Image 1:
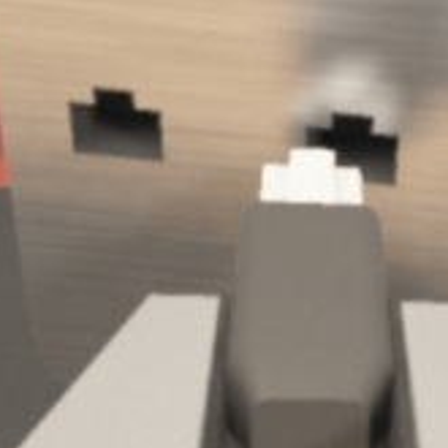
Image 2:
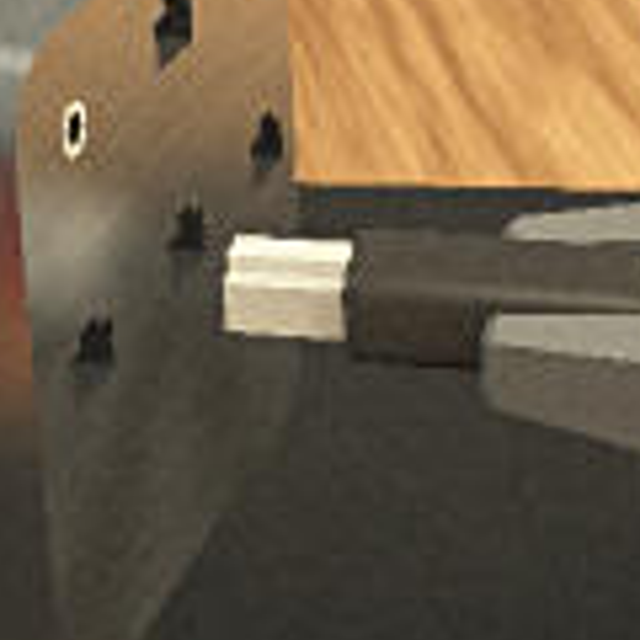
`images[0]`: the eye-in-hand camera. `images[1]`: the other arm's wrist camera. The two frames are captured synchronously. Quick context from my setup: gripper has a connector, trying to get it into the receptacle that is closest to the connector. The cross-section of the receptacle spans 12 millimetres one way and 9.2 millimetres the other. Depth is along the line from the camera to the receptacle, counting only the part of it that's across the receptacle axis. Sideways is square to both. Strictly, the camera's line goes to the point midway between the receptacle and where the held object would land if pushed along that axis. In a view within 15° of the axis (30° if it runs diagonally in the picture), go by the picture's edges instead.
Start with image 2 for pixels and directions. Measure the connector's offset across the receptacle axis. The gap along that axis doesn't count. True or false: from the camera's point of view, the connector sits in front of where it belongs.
True
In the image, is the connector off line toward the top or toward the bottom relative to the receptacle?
Toward the bottom
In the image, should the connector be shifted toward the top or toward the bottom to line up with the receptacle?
Toward the top
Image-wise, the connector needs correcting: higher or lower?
Higher
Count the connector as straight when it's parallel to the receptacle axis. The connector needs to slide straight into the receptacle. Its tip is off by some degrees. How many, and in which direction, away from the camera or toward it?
7 degrees, toward the camera.
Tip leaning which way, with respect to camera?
Toward the camera.
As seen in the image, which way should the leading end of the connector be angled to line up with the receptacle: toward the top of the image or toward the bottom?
top
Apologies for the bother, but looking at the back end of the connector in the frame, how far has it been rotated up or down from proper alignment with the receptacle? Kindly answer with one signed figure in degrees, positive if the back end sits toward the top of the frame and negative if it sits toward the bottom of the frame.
+4°
